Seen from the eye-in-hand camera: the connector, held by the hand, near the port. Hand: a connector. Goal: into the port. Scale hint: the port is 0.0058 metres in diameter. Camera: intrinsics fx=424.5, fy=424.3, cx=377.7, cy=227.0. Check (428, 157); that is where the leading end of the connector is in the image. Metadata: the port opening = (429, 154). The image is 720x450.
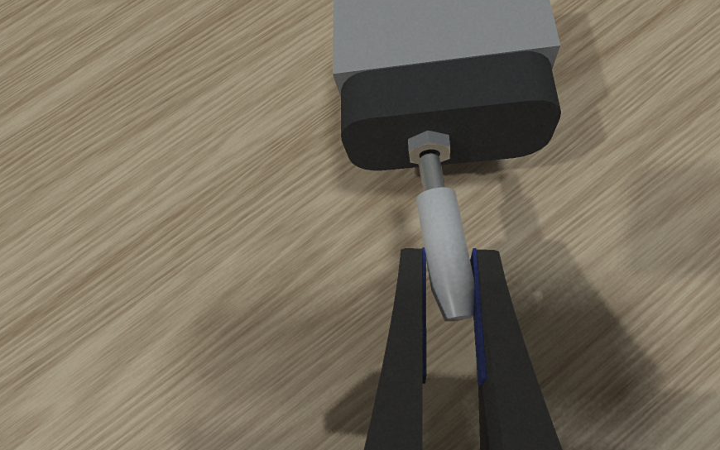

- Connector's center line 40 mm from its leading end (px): (458, 316)
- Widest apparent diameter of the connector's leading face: 15 px
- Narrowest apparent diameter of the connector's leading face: 8 px
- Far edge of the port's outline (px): (430, 160)
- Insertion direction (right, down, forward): [-0.03, -0.93, 0.36]
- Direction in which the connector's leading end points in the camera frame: [-0.12, -0.92, 0.37]
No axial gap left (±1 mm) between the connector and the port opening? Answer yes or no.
No
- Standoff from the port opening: 5 mm
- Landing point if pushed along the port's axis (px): (426, 140)
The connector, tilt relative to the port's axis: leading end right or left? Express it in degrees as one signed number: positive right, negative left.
-5
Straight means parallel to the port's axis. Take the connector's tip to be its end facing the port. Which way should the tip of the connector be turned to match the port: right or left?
Right
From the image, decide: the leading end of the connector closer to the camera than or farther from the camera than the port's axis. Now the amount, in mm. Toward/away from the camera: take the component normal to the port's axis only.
Closer, 7 mm
